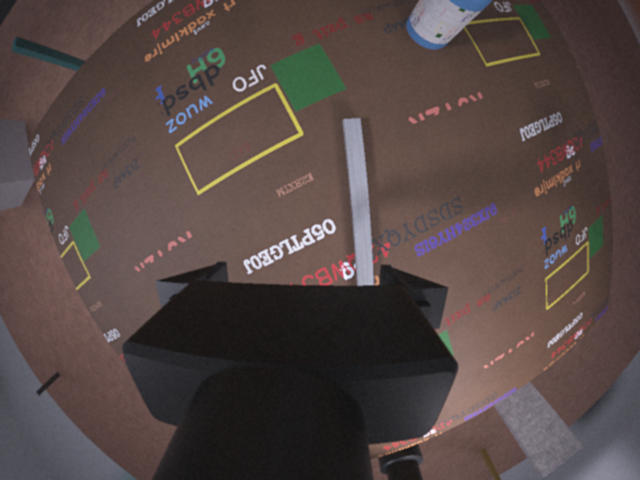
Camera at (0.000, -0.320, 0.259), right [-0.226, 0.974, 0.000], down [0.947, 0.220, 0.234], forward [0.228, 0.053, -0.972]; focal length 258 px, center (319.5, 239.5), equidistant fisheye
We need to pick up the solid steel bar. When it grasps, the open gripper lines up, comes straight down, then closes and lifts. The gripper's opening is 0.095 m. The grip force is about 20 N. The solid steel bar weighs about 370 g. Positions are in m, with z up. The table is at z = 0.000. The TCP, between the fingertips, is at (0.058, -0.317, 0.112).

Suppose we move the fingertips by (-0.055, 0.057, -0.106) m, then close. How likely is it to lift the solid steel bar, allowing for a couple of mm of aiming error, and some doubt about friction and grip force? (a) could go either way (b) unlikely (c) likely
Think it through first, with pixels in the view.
Open fingertips: (330, 195) and (421, 199)
Their height above the table: 0.007 m
Way in: clear.
The fingers overlap it by 0.005 m from their tips.
Width at the pads: 0.016 m
Once gripped, the pads press on it head-on.
Weight: about 370 g
Center of mass: (362, 236), 0.041 m horizontally from the middle of where it's gripped
The pads can hold that.
Answer: c

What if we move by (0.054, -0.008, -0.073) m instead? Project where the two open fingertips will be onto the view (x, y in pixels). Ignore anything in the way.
(239, 295) and (337, 298)

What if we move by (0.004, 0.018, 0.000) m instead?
(253, 286) and (402, 287)

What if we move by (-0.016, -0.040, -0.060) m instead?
(211, 220) and (321, 220)

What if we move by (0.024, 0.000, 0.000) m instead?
(224, 305) and (368, 309)
